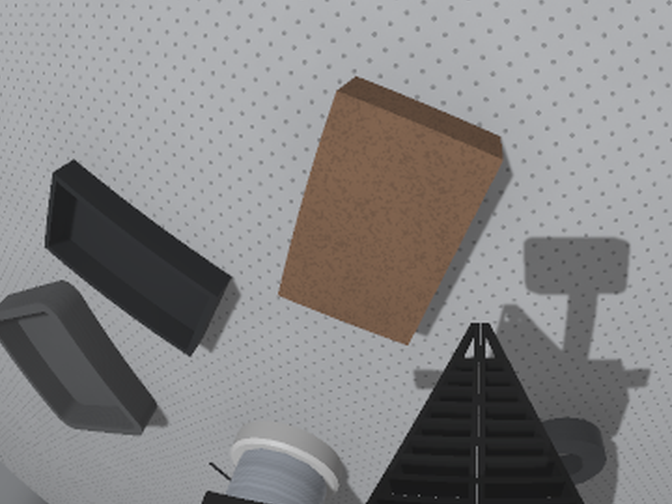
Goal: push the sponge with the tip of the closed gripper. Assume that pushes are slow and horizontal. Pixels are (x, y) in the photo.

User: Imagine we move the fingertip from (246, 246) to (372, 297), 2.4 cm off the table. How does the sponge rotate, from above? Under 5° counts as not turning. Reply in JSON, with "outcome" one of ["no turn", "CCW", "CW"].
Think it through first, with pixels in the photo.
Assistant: In the photo, it goes mostly right.
The center of mass is at (381, 219). Projected to the push's height, it's at (377, 230).
The push's line passes below the center of mass.
Pushing right, below the center of mass, turns it counterclockwise.
Answer: {"outcome": "CCW"}
